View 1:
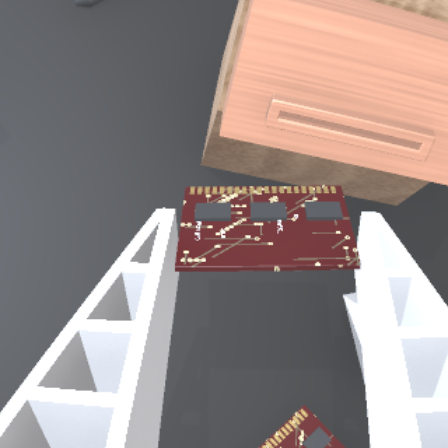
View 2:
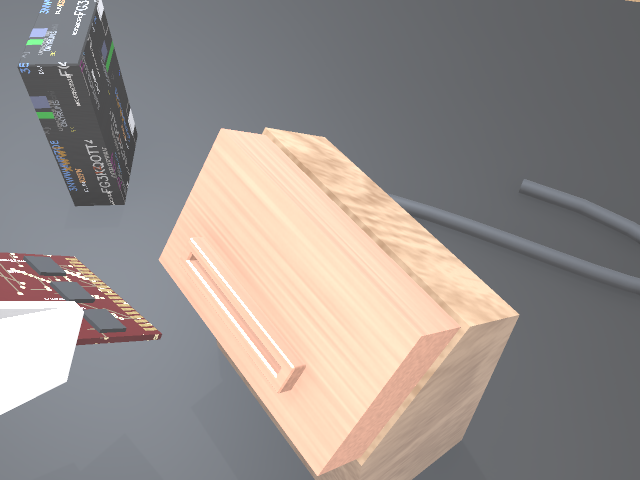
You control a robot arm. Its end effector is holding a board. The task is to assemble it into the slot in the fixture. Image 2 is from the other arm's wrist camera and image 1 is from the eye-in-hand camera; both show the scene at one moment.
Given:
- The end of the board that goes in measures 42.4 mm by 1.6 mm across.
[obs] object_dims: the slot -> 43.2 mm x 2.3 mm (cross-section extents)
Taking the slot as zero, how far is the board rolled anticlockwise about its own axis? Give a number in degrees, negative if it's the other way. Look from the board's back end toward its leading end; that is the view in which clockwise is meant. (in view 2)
13
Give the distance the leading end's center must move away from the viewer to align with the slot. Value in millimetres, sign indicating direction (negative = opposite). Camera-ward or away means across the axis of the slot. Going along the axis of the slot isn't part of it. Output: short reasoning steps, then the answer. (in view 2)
View 2: leading end at x=115, y=295, slot at x=230, y=310
View 1: leading end at x=263, y=188, slot at x=352, y=132
Let g be the gap along the axis, d the offset away from view 2's camera, and s the offset downward in view 2
s ≈ -7.2 mm
In view 2 it looks 29.6 mm out along the axis: 0.76 g + 0.66 d + 0.02 s = 29.6
In view 1 it looks -26.3 mm across the axis (right is positive): -0.94 d + 0.34 s = -26.3
Solving: g = 17.1 mm, d = 25.4 mm
Answer: -25.4
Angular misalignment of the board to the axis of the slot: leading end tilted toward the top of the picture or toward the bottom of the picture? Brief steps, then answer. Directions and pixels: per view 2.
Leading end at x=115, y=295
20 mm back along its center line: x=45, y=295
If it were straight, that would be at x=40, y=301
The difference has a component of 6.1 px toward the top of the picture
At about 4.17 px/mm, that's 6.1 / 4.17 = 1.5 mm
Its back end leans asin(1.5 / 20) = 4° that way, so its leading end points toward the bottom of the picture
Answer: Down
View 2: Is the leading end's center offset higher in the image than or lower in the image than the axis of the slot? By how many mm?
7.2 mm higher
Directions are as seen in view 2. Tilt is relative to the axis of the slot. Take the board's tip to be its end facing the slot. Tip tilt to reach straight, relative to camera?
6° toward the camera.
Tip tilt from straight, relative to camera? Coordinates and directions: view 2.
6° away from the camera.
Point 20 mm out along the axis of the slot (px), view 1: x=359, y=173
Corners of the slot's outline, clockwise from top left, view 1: x=281, y=112, x=422, y=144, x=419, y=151, x=278, y=119
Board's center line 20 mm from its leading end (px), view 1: x=266, y=230
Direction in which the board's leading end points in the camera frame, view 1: [-0.05, -0.50, 0.87]
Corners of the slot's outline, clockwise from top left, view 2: x=190, y=254, x=280, y=368, x=275, y=375, x=187, y=260
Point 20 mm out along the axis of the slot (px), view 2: x=166, y=319
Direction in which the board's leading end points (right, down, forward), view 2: [0.58, 0.07, 0.81]
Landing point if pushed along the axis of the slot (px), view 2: x=169, y=290
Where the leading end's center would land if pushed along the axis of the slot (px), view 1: x=264, y=152
